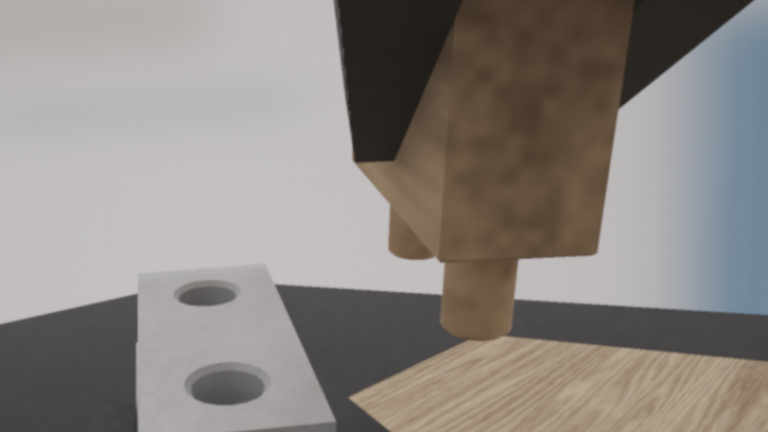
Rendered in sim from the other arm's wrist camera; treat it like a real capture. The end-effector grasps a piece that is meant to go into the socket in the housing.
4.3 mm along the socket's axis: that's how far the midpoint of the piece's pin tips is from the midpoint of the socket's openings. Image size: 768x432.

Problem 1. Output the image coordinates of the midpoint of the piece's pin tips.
(441, 285)
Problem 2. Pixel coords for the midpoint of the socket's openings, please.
(216, 332)
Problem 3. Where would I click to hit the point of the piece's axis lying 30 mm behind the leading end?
(455, 72)
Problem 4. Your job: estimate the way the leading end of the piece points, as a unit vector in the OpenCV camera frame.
[0.04, 0.93, 0.37]
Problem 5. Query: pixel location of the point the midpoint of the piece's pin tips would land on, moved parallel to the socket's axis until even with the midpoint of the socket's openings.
(439, 312)
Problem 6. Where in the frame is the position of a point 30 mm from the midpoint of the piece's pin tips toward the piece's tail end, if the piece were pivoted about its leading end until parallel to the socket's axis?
(455, 73)
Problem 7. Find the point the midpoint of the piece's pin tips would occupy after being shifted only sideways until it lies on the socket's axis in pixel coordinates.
(214, 305)
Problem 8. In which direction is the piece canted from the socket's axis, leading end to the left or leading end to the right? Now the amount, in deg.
0°
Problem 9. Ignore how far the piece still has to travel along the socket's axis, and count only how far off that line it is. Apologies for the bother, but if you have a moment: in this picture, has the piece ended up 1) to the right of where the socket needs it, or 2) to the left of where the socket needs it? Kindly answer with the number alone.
1
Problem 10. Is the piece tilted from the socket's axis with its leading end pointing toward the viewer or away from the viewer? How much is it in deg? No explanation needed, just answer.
toward, 1°
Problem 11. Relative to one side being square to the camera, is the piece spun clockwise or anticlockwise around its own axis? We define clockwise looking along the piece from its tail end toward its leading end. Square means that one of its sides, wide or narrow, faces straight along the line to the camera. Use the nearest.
anticlockwise
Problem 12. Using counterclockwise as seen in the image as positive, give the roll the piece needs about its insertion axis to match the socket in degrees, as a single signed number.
5
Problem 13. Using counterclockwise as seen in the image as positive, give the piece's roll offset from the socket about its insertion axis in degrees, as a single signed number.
-5
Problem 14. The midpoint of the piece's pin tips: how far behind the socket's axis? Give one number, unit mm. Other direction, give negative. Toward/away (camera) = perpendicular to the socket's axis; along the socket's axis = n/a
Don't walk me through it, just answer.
8
